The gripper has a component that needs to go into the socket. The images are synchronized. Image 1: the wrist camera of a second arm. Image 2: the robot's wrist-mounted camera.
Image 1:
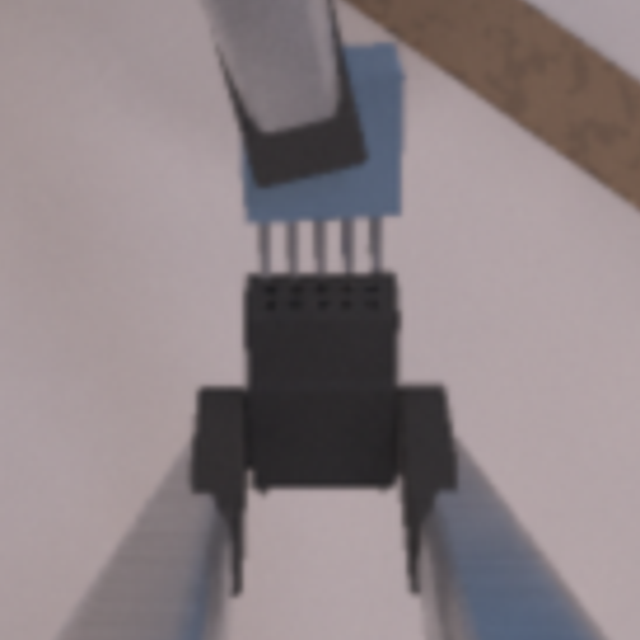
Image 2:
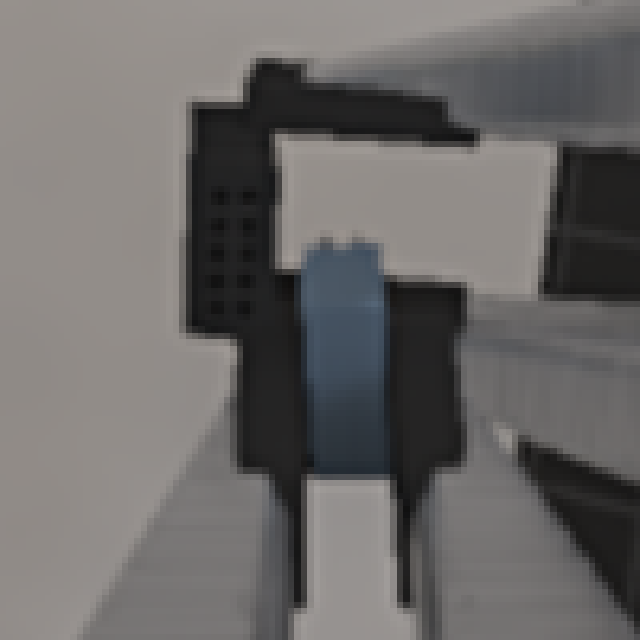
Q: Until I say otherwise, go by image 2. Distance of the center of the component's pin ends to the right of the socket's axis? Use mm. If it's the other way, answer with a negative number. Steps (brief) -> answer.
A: Leading end at (343, 300), socket at (232, 253)
Gap along the axis ≈ 10.5 mm
Pushed straight in, it lands at (334, 259)
Its miss has a component of 101.0 px to the right
Scale that way ≈ 11.51 px/mm
Offset = 101.0 / 11.51 = 8.8 mm
Answer: +8.8

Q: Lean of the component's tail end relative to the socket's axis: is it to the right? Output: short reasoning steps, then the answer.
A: Leading end at (343, 300)
20 mm back along its center line: (346, 390)
If it were straight, that would be at (362, 393)
The difference has a component of 15.5 px to the left
At about 13.64 px/mm, that's 15.5 / 13.64 = 1.1 mm
Its tail end leans asin(1.1 / 20) = 3° that way, so its leading end points to the right
Answer: no

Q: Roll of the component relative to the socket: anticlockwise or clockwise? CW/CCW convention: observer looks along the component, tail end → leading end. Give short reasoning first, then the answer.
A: Across its leading end, its midline runs from (322, 301) to (364, 299)
Matched to the socket, that would run from (322, 299) to (364, 301)
So it's rolled about 5° anticlockwise
Answer: anticlockwise

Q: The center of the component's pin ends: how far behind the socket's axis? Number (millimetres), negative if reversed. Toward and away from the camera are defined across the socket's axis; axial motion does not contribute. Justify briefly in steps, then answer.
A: Image 2: leading end at (343, 300), socket at (232, 253)
Image 1: leading end at (319, 263), socket at (321, 296)
Let g be the gap along the axis, d the offset away from image 2's camera, and s the offset to the right in image 2
s ≈ 8.8 mm
In image 2 it looks 4.5 mm out along the axis: 0.32 g + 0.95 d - 0.07 s = 4.5
In image 1 it looks 2.9 mm out along the axis: 0.8 g - 0.11 d - 0.6 s = 2.9
Solving: g = 10.5 mm, d = 1.9 mm
Answer: +1.9
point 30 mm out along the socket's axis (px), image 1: (320, 27)
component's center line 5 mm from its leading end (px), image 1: (320, 216)
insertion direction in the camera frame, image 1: [0.01, 0.85, 0.53]
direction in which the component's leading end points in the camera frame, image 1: [0.00, 0.88, 0.48]
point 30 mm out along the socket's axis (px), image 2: (240, 385)
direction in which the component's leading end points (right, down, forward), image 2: [0.00, -0.20, 0.98]
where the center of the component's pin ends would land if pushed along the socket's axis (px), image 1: (320, 353)
